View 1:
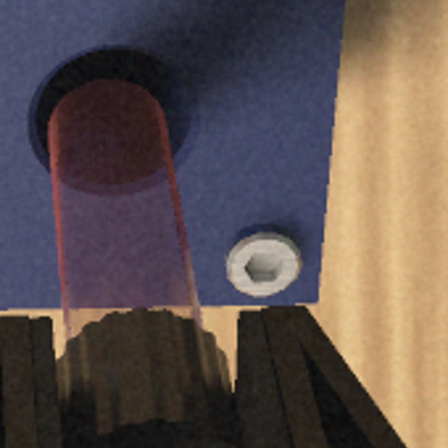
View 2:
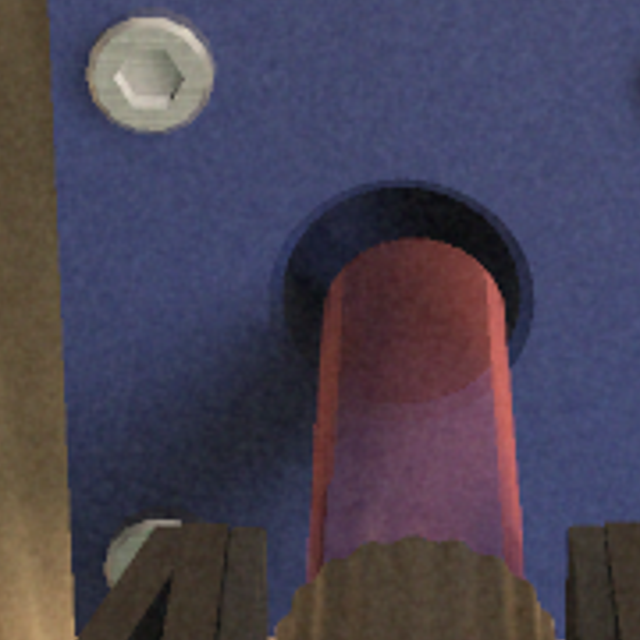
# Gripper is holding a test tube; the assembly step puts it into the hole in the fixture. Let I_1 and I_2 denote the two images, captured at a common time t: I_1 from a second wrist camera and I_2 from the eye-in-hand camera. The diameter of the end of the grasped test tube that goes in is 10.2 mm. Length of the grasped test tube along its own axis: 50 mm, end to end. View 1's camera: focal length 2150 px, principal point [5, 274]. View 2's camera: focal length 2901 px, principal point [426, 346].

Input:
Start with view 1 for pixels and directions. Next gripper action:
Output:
It's lined up and straight, so guide it straight in.
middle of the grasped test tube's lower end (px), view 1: [106, 126]
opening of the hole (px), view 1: [113, 122]
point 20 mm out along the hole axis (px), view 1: [131, 245]
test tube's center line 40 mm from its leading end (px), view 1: [143, 403]
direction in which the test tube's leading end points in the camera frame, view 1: [-0.02, -0.54, 0.84]
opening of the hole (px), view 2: [401, 302]
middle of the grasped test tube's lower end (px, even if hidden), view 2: [413, 315]
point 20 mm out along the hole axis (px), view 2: [400, 464]
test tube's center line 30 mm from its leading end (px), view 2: [415, 579]
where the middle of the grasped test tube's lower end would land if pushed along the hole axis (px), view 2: [413, 306]
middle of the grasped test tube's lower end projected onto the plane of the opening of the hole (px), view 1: [105, 119]
